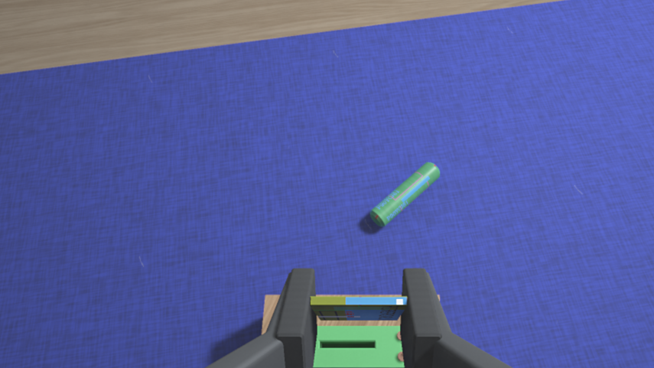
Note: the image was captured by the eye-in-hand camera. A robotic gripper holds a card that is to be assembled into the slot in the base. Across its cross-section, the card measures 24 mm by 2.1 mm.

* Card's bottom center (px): (358, 317)
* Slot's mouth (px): (347, 344)
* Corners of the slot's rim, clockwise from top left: (319, 341), (374, 341), (374, 347), (319, 347)
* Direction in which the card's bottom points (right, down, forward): [0.00, 0.43, 0.90]
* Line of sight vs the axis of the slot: 4 degrees
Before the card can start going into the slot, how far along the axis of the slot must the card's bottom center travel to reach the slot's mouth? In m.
Hard to tell when looking along the axis: probably 0.0450 to 0.0670 m. A side view would settle it.
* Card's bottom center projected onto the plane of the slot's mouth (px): (359, 335)
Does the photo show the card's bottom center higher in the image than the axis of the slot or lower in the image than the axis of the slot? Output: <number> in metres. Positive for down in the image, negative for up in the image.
-0.0040
